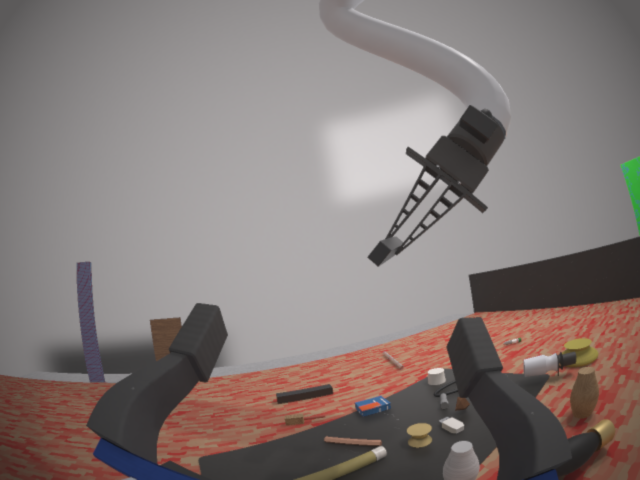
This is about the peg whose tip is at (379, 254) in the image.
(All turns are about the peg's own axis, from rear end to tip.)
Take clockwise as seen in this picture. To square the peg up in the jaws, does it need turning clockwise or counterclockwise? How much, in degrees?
0 degrees
